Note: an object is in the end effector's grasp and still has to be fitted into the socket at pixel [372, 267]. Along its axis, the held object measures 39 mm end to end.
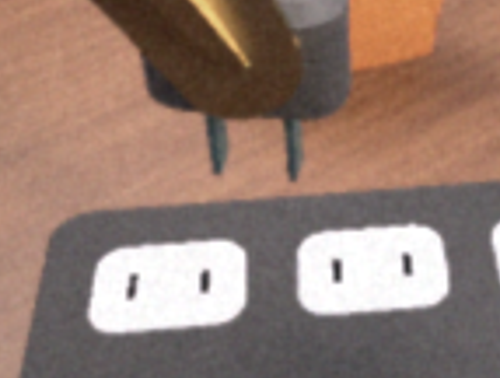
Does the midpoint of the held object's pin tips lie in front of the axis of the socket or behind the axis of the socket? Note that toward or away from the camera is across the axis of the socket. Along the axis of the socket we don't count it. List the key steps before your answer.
Lower end at [258, 167], socket at [372, 267]
Gap along the axis ≈ 22.4 mm
Pushed straight in, it lands at [271, 264]
Its miss has a component of 13.1 px away from the viewer
Scale that way ≈ 3.78 px/mm
Offset = 13.1 / 3.78 = 3.5 mm
Answer: behind
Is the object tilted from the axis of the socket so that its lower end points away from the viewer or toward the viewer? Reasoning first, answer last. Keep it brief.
If it were straight, the object would be seen about 52° from end-on
It's seen about 47° from end-on
Its tail end leans 52 - 47 = 5° toward the viewer, so its lower end points away from the viewer
Answer: away
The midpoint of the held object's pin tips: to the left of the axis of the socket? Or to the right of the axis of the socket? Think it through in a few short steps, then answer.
Lower end at [258, 167], socket at [372, 267]
Gap along the axis ≈ 22.4 mm
Pushed straight in, it lands at [271, 264]
Its miss has a component of 99.8 px to the left
Scale that way ≈ 5.58 px/mm
Offset = 99.8 / 5.58 = 17.9 mm
Answer: left
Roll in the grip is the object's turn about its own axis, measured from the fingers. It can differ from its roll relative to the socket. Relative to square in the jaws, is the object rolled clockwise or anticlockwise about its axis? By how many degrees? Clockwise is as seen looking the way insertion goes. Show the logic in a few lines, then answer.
Across its lower end, its midline runs from [217, 164] to [300, 171]
Square in the fingers, that would run from [216, 171] to [301, 164]
So it's rolled about 14° clockwise
Answer: clockwise, 14 degrees
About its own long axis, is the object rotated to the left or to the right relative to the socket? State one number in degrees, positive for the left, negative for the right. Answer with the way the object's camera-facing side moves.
+11
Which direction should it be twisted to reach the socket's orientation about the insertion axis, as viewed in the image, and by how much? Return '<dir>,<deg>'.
counterclockwise,11
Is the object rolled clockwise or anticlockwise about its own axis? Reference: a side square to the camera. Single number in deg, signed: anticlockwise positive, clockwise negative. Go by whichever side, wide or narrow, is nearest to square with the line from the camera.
-15
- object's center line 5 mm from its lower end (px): [256, 145]
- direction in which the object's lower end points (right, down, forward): [-0.05, 0.72, 0.70]
